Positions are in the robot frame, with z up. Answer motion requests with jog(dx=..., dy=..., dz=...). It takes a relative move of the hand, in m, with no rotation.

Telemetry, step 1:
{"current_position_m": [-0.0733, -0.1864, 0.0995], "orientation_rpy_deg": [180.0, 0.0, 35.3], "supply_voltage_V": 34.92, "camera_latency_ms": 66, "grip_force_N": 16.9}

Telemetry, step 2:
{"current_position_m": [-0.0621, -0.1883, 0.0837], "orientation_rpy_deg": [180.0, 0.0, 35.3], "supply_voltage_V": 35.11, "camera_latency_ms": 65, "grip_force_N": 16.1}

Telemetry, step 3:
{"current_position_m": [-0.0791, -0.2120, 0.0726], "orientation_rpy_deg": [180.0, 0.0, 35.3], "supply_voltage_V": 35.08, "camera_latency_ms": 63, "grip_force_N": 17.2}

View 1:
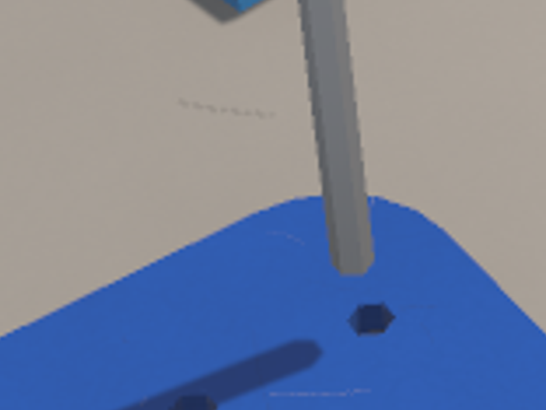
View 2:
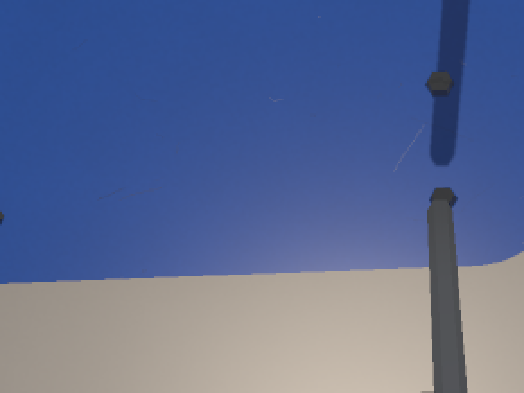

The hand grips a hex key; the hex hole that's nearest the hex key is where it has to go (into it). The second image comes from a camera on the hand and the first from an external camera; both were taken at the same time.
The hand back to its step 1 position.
jog(dx=0.0058, dy=0.0256, dz=0.0269)

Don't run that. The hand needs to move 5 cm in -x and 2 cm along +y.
jog(dx=-0.0500, dy=0.0200, dz=0.0000)

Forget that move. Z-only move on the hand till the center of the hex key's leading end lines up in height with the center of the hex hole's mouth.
jog(dx=0.0000, dy=0.0000, dz=-0.0076)

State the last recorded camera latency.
63 ms
